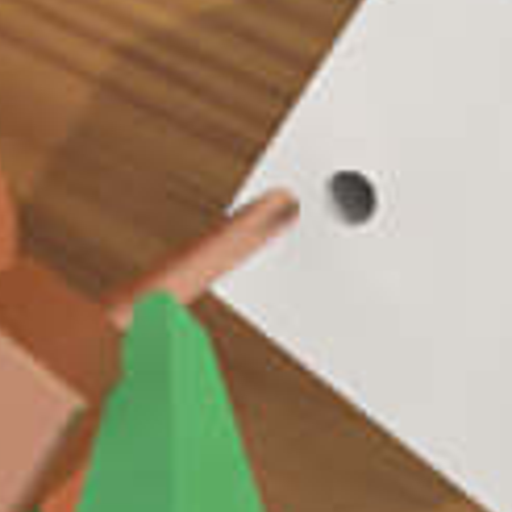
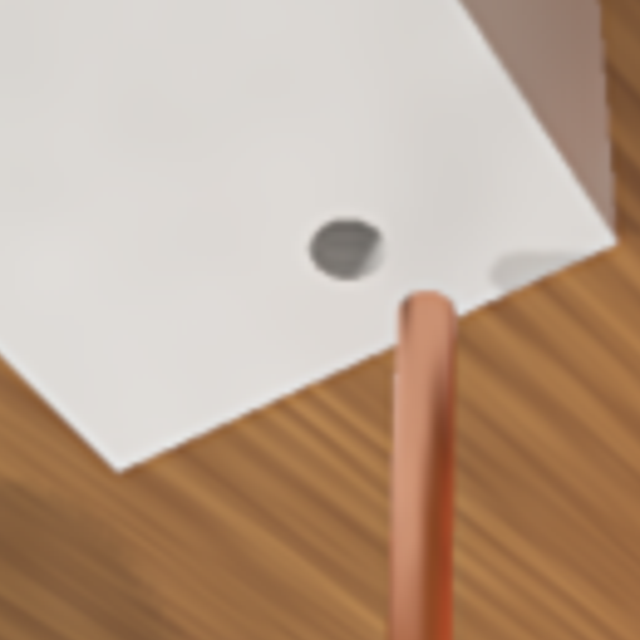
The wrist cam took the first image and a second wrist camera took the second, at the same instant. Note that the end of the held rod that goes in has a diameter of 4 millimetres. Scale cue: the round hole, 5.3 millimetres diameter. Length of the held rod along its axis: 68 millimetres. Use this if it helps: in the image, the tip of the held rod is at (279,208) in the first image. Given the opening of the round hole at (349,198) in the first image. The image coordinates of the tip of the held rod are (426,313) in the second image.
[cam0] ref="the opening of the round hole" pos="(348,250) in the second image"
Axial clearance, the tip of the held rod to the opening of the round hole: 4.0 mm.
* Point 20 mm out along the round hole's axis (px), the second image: (346,473)
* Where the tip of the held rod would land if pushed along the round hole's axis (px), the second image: (426,270)
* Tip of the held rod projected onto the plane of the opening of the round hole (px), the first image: (292,200)
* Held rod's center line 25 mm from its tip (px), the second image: (420,600)
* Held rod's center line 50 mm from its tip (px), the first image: (84,343)
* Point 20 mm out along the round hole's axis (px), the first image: (285,241)
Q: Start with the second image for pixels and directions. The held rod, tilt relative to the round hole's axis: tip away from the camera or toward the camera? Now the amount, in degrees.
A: 0°
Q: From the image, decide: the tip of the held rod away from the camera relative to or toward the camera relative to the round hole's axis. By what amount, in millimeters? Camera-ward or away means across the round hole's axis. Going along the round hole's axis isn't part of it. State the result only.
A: Away, 1.8 mm
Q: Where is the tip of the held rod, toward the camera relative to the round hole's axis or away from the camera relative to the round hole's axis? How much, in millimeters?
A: Away, 1.8 mm
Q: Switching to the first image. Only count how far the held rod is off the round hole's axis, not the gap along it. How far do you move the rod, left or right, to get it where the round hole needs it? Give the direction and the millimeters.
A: 5.5 mm right
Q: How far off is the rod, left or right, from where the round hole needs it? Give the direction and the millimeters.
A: 5.5 mm left
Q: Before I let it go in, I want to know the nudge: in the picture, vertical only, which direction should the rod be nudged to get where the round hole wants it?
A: Up
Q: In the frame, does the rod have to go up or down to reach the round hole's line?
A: It has to go up in the frame.
